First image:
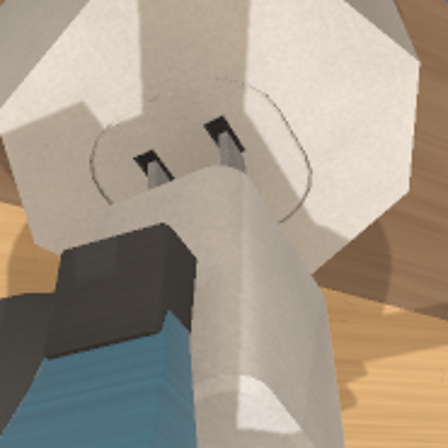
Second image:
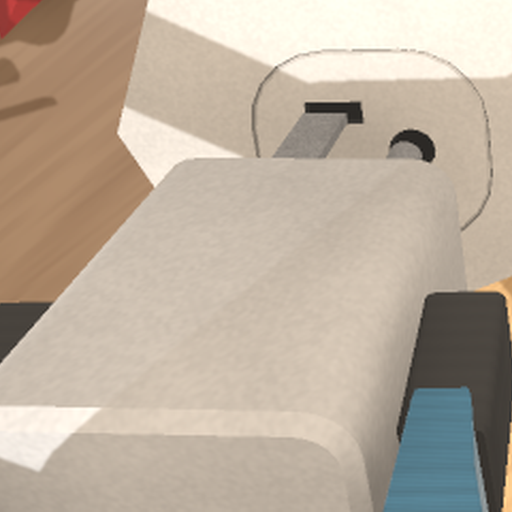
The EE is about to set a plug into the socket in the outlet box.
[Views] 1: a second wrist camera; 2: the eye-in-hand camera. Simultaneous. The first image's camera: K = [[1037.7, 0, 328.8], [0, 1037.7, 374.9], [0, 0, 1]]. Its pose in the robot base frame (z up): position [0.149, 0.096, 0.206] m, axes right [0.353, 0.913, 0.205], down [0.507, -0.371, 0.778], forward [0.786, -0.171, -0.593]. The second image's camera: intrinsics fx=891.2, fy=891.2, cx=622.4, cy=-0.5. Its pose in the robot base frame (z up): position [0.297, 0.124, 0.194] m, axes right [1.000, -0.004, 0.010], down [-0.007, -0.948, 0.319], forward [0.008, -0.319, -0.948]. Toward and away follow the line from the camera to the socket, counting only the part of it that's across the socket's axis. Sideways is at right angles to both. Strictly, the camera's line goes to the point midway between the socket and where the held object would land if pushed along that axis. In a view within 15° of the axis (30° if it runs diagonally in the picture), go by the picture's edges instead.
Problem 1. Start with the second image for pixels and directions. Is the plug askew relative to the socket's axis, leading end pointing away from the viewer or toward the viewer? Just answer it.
toward

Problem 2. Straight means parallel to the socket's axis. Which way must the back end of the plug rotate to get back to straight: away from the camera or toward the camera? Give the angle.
Toward the camera, 6°

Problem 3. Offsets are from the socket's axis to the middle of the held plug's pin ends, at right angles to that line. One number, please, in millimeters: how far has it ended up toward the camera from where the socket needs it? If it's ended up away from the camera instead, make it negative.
+0.7 mm

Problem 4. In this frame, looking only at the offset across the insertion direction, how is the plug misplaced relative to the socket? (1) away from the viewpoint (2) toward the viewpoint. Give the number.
2

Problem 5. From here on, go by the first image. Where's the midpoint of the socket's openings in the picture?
(204, 175)

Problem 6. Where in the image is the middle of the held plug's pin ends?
(211, 181)

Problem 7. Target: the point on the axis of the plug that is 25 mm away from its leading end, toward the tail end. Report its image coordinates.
(216, 293)

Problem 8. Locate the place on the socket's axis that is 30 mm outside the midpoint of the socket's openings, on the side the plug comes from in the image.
(231, 308)

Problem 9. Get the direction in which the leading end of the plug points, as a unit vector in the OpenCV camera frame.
[-0.10, -0.78, 0.62]

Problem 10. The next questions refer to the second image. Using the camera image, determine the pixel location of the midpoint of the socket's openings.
(373, 150)

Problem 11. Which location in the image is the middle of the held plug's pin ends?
(367, 153)

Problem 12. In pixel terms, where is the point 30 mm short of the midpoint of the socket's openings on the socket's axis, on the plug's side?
(308, 272)

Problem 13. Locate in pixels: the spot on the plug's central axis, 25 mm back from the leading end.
(304, 268)

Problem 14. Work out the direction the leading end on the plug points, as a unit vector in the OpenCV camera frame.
[0.04, -0.40, 0.91]

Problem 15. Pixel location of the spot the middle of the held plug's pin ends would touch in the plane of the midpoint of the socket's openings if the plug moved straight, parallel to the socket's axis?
(371, 145)

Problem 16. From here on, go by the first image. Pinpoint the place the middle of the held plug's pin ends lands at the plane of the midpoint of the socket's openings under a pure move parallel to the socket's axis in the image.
(209, 172)
